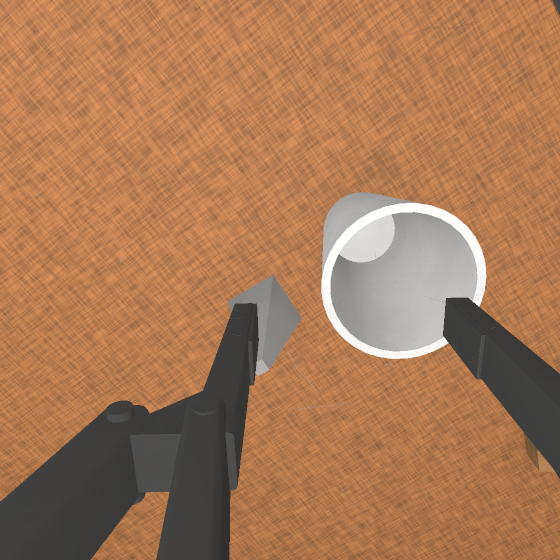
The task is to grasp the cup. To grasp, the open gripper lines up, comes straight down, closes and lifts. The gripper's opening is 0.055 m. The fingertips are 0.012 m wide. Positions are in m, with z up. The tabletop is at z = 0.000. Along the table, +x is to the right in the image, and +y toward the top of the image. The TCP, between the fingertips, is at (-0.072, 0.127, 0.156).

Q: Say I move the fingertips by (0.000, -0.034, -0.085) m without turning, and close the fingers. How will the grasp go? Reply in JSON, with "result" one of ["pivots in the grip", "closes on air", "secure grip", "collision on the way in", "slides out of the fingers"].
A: {"result": "collision on the way in"}

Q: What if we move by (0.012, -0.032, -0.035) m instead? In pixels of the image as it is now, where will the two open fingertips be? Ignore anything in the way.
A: (295, 363) and (437, 359)

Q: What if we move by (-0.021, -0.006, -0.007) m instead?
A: (192, 329) and (367, 325)
